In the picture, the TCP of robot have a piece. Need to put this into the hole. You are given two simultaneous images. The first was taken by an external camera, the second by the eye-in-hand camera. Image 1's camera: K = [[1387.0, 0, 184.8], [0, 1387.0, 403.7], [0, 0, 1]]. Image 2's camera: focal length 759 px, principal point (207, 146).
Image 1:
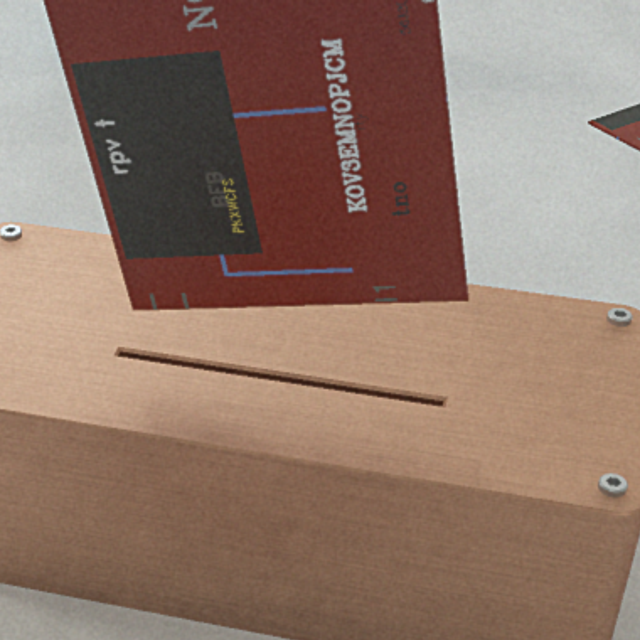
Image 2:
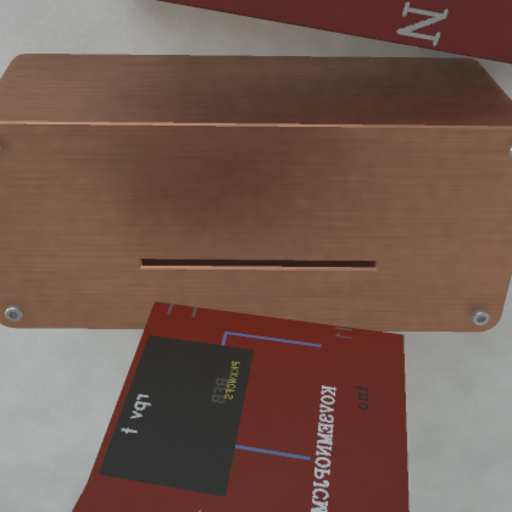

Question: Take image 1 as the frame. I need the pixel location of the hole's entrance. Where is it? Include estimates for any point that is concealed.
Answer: (277, 376)
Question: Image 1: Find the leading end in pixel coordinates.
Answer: (294, 305)
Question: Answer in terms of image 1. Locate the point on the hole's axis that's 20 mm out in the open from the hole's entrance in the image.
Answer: (281, 274)
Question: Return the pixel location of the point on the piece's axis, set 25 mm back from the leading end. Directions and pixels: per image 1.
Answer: (266, 167)
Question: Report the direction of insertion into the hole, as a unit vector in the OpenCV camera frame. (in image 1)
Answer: [0.01, 0.79, 0.62]
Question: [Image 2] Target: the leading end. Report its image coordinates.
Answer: (275, 318)
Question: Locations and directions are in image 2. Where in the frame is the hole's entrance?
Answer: (259, 264)
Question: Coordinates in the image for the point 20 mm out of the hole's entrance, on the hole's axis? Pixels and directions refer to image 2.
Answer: (264, 322)
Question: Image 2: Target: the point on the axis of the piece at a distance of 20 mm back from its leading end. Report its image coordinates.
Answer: (263, 390)
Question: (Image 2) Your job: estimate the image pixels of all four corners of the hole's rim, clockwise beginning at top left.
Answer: (143, 260), (374, 262), (373, 268), (143, 266)
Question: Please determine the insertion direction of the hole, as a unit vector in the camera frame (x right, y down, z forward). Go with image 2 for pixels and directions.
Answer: [0.00, -0.47, 0.88]
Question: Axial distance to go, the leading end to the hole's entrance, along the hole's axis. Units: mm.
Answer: 16.1 mm
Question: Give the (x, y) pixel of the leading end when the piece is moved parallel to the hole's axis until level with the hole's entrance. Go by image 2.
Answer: (270, 272)
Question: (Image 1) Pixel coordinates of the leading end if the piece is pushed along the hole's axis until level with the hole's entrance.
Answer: (290, 386)
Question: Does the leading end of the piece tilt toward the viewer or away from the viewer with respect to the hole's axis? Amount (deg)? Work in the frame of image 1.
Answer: 1° away
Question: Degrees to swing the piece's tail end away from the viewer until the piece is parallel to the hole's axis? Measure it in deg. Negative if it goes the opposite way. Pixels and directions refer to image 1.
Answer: 1
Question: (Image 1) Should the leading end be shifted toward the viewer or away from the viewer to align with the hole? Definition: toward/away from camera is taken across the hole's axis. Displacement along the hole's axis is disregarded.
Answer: Away
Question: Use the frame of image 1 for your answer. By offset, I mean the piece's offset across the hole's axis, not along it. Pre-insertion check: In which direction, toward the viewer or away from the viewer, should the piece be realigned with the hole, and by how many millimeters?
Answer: Away from the viewer, 2.8 mm
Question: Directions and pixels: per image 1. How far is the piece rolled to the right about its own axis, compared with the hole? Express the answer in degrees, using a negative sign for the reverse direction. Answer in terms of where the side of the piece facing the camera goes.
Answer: 1
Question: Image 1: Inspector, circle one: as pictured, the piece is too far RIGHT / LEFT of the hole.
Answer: Right
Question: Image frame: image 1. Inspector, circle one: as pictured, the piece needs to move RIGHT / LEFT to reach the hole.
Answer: Left
